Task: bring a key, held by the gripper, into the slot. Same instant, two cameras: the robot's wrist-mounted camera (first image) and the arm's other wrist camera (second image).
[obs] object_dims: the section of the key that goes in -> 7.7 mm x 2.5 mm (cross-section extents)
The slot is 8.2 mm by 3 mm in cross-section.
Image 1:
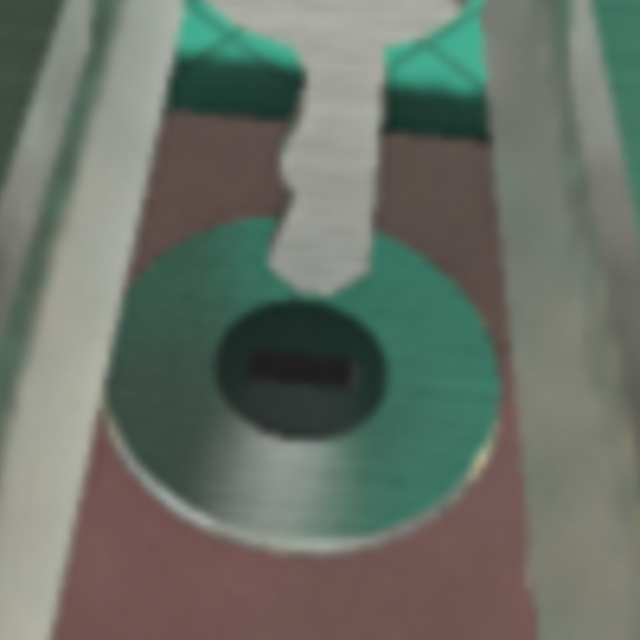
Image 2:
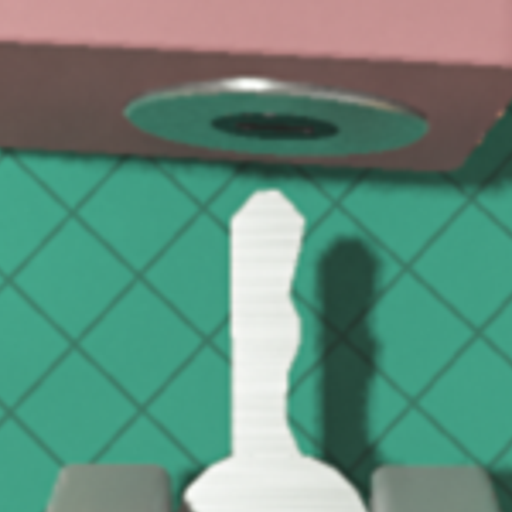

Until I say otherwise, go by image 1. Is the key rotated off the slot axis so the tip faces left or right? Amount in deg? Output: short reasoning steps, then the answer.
Tip at (316, 279)
30 mm back along its center line: (332, 3)
If it were straight, that would be at (363, 4)
The difference has a component of 30.5 px left
At about 14.35 px/mm, that's 30.5 / 14.35 = 2.1 mm
Its rear end leans asin(2.1 / 30) = 4° that way, so its tip points right
=> Right, 4°
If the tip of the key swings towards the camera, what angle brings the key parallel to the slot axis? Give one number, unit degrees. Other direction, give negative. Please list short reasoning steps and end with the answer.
If it were straight, the key would be seen about 40° from end-on
It's seen about 39° from end-on
Its rear end leans 40 - 39 = 1° closer to the camera, so its tip points farther from the camera
=> 1
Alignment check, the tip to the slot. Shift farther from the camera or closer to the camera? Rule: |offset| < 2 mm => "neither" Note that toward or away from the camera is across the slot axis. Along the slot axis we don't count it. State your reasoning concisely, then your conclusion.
Image 1: tip at (316, 279), slot at (301, 369)
Image 2: tip at (268, 193), slot at (274, 127)
Let g be the gap along the axis, d the offset away from image 1's camera, and s the offset to the right in image 1
s ≈ 0.0 mm
In image 1 it looks 6.8 mm out along the axis: 0.61 g + 0.79 d = 6.8
In image 2 it looks 7.2 mm out along the axis: 0.98 g + 0.2 d - 0.02 s = 7.2
Solving: g = 6.6 mm, d = 3.5 mm
=> Closer
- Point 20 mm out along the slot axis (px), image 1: (330, 199)
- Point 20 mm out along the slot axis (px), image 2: (263, 316)
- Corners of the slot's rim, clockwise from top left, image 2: (235, 122), (314, 126), (313, 132), (236, 128)
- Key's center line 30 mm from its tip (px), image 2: (271, 477)
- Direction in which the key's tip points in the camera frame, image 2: [0.00, -0.99, 0.13]
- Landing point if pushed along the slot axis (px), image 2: (271, 133)
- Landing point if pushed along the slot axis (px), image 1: (307, 333)
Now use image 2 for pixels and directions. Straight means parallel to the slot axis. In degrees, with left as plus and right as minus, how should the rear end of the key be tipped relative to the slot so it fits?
+4°
